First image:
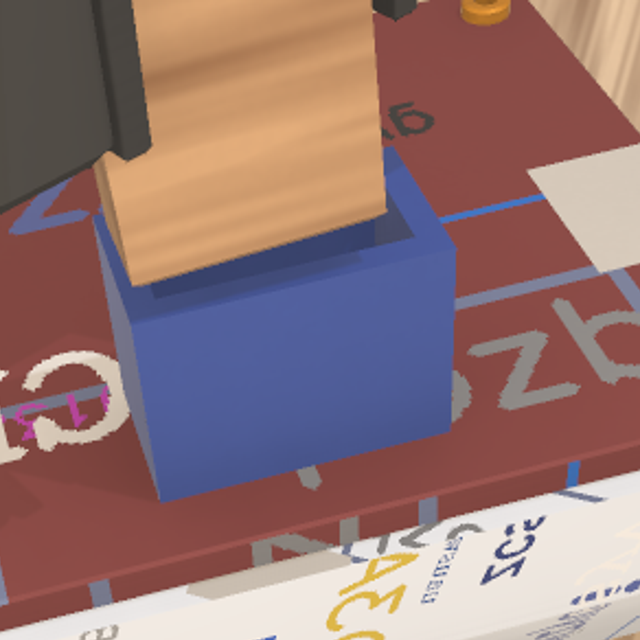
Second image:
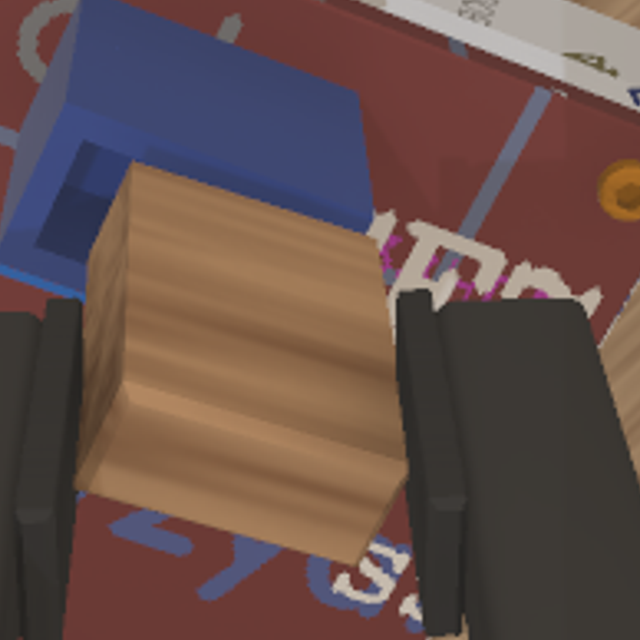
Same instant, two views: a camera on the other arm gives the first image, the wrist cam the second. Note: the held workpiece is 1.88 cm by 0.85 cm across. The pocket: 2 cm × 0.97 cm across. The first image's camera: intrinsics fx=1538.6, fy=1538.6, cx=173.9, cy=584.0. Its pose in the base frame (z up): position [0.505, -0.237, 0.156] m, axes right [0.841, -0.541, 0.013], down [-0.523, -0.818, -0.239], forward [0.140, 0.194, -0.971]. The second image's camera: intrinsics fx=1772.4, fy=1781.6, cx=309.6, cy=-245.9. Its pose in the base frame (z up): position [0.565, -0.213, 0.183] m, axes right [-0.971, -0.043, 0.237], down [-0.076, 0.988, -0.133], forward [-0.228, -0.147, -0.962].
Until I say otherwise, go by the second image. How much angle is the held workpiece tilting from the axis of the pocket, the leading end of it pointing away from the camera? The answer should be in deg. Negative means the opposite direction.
-3

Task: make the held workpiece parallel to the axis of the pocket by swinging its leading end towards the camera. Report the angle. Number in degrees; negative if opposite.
-3

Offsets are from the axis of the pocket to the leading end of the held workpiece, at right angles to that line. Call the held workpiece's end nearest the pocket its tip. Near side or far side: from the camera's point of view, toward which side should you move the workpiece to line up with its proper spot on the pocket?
Far side

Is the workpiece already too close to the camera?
Yes

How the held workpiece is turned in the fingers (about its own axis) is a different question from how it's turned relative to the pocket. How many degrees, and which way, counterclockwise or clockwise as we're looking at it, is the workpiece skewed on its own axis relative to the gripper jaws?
23 degrees clockwise

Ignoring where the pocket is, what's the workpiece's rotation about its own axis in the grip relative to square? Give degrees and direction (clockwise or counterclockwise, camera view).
23° clockwise

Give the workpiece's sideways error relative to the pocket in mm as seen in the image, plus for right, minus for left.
+3.6 mm

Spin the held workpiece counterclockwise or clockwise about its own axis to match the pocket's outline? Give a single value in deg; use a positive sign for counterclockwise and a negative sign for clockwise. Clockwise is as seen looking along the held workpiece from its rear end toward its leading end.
-1

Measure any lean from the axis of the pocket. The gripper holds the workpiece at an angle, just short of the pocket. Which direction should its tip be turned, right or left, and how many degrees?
Right, 2 degrees

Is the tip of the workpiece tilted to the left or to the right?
The tip is tilted to the left.
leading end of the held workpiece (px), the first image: (244, 226)
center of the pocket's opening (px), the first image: (268, 231)
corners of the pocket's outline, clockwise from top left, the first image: (127, 225), (374, 167), (415, 237), (155, 299)
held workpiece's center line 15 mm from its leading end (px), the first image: (215, 34)
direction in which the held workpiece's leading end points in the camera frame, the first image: [0.16, 0.67, 0.72]
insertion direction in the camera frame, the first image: [0.11, 0.66, 0.74]
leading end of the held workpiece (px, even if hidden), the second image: (233, 240)
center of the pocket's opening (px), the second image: (183, 239)
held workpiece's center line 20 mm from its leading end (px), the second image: (242, 442)
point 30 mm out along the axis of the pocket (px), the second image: (172, 538)
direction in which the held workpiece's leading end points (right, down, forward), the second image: [-0.07, -0.37, 0.93]
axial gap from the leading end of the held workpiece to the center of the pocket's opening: 3.4 mm
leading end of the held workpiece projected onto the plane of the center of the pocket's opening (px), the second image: (232, 214)
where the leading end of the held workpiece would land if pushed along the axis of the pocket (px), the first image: (248, 263)
